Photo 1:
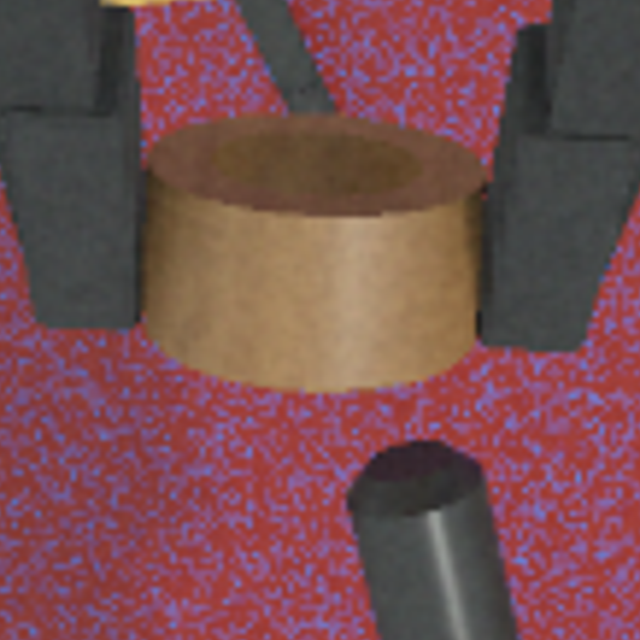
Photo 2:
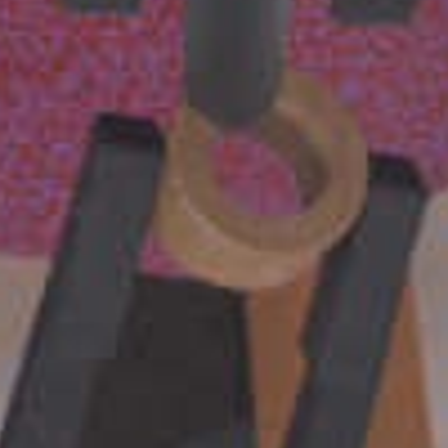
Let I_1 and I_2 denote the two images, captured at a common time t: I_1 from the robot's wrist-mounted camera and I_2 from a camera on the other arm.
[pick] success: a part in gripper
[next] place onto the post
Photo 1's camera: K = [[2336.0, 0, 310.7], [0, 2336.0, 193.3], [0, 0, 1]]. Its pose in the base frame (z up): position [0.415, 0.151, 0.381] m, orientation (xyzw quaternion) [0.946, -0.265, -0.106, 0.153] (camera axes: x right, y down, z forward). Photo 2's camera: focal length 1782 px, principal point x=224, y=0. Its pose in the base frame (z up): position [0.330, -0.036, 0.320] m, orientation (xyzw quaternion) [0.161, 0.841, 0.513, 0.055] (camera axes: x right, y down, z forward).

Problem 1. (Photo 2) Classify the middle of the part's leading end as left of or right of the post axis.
right
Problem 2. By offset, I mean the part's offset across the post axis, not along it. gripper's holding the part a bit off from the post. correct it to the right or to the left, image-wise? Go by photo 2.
to the left
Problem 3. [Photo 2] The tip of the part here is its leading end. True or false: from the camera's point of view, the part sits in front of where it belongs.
True
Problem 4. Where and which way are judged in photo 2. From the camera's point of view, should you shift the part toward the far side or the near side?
The far side
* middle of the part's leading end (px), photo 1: x=308, y=328
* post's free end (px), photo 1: x=409, y=460
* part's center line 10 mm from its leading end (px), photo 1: x=317, y=168
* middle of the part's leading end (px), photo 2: x=270, y=154
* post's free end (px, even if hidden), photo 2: x=231, y=87
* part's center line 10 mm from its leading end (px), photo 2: x=240, y=191
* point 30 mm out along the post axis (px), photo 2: x=225, y=209
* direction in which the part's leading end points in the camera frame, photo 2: [0.28, -0.43, -0.86]
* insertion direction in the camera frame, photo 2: [0.02, -0.46, -0.89]
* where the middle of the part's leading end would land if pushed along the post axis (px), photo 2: x=275, y=108
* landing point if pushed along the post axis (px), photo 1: x=346, y=485
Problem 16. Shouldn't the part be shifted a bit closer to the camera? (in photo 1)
No
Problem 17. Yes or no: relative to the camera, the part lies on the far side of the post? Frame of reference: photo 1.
No
